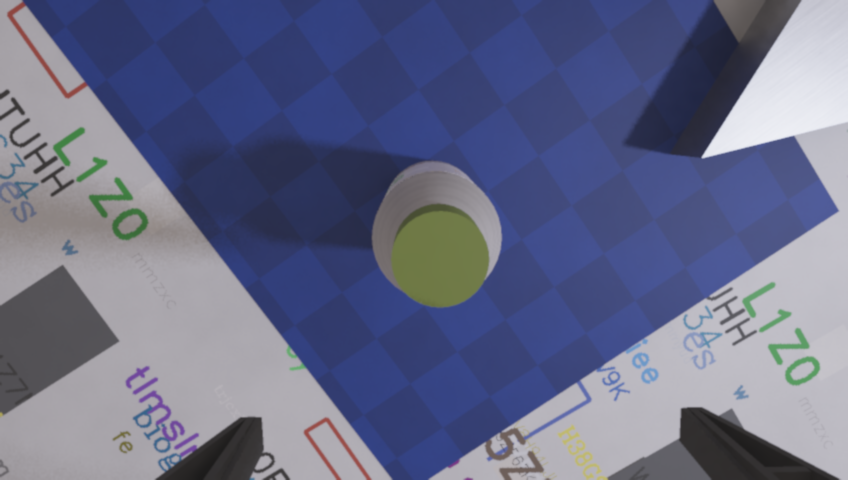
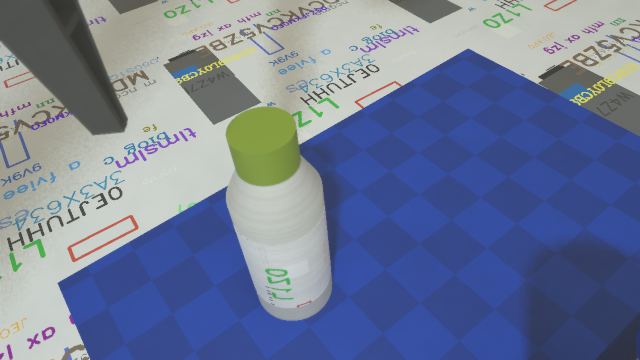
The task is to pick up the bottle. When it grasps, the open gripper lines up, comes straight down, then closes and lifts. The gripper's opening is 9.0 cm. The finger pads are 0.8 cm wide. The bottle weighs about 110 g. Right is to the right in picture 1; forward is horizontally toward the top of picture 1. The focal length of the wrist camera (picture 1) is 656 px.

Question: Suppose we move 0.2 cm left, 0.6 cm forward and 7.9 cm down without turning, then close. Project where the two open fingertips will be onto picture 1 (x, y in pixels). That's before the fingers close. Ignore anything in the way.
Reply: (311, 308) and (580, 302)

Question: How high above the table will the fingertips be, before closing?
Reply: 9.4 cm

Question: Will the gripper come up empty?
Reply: Yes
